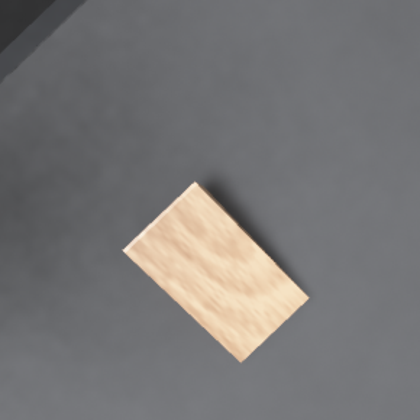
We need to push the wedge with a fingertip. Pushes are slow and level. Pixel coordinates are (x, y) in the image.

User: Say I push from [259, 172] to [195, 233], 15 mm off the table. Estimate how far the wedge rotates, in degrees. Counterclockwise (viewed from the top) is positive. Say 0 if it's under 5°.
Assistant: 31
